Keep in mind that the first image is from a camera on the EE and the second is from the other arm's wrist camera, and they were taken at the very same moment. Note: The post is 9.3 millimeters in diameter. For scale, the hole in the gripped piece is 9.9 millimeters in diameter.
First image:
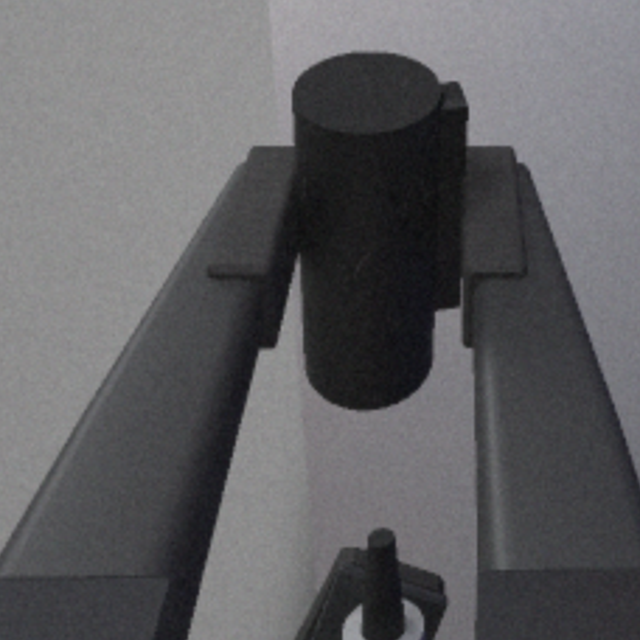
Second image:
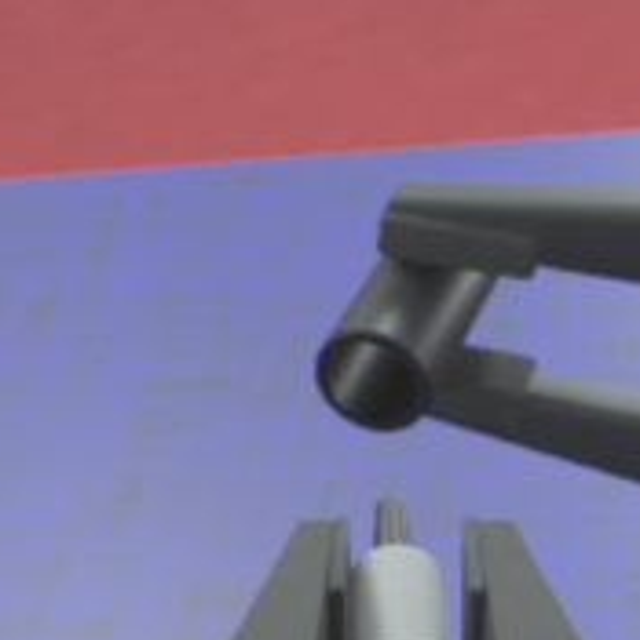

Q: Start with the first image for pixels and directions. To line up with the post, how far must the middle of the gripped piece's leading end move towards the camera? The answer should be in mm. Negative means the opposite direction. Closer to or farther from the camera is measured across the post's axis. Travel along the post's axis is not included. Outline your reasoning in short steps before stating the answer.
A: The first image: leading end at (369,357), post at (381,537)
The second image: leading end at (371,383), post at (390,507)
Let g be the gap along the axis, d the offset away from the first image's camera, and s the offset to the right in the first image
s ≈ -0.7 mm
In the first image it looks 15.6 mm out along the axis: 0.82 g + 0.58 d = 15.6
In the second image it looks -1.2 mm across the axis (right is positive): -0.99 d - 0.16 s = -1.2
Solving: g = 18.1 mm, d = 1.3 mm
Answer: 1.3
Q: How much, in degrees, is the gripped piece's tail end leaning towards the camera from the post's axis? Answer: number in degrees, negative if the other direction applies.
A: 21
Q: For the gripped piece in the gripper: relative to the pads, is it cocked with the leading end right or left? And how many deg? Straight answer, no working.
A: left, 1°
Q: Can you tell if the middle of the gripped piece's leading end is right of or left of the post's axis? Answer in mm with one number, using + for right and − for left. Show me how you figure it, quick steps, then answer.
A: Leading end at (369,357), post at (381,537)
Gap along the axis ≈ 18.3 mm
Pushed straight on, it lands at (373,529)
Its miss has a component of 7.3 px left
Scale that way ≈ 9.83 px/mm
Offset = 7.3 / 9.83 = 0.7 mm
Answer: -0.7
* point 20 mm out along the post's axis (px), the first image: (376,346)
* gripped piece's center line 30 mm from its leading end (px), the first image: (367,112)
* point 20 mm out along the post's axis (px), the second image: (381,379)
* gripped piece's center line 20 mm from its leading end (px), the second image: (428,288)
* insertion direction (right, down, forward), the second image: [0.05, 0.67, -0.74]
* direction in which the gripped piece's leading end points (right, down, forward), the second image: [-0.31, 0.59, -0.75]
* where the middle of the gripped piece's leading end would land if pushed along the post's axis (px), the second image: (377,500)
